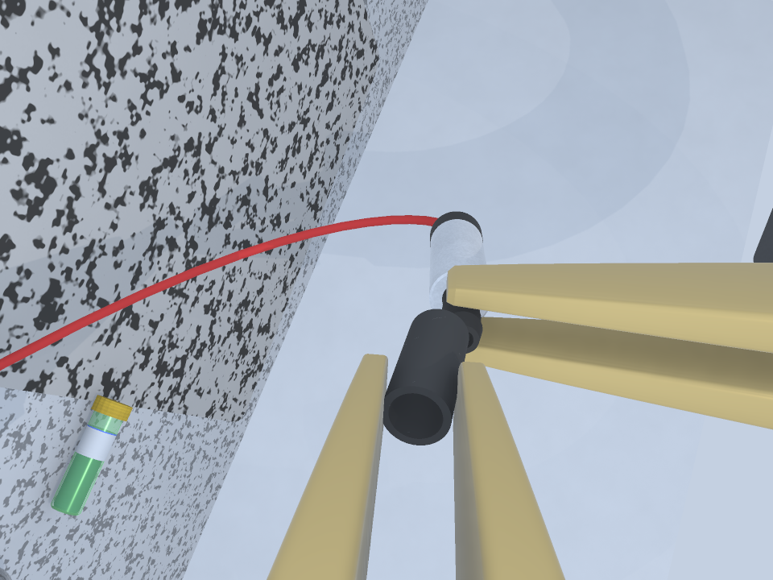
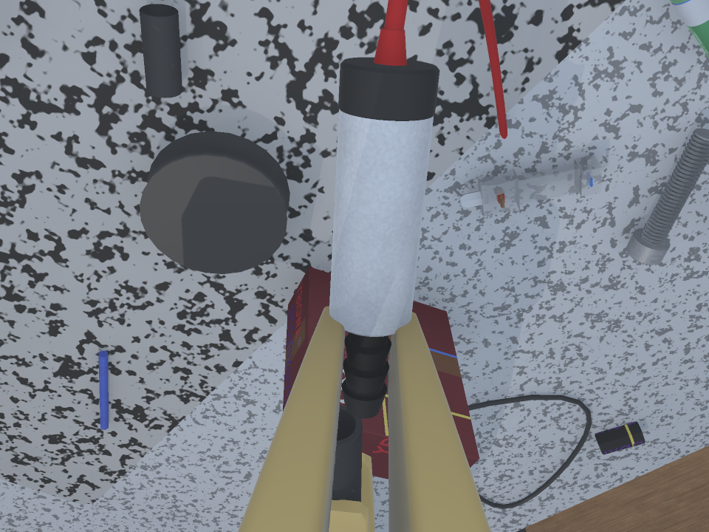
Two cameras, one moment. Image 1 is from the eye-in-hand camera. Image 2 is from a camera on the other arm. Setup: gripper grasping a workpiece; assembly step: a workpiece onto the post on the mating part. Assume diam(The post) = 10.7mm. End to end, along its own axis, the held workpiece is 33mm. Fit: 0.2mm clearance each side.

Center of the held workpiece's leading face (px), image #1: [439, 334]
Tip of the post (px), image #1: [463, 339]
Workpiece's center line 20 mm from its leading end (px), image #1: [425, 380]
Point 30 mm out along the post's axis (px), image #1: [467, 405]
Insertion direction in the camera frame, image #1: [0.07, -0.41, 0.91]
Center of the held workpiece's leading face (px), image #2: [334, 424]
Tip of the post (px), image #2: [362, 407]
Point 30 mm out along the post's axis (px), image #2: [355, 502]
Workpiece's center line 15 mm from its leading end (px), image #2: [334, 463]
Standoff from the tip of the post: 11.1 mm
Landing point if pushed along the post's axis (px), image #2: [336, 388]
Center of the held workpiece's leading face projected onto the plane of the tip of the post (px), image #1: [439, 314]
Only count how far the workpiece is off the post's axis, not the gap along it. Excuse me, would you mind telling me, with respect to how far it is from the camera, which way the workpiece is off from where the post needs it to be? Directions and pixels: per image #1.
Too near the camera
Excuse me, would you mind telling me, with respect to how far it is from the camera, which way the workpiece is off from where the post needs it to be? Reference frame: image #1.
Too near the camera
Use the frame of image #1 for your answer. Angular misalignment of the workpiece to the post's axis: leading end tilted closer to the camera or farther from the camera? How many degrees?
1 degree closer
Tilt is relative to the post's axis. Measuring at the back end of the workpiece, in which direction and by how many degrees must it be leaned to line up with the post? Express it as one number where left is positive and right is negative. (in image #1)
-8°
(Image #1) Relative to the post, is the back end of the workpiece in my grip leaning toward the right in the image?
No
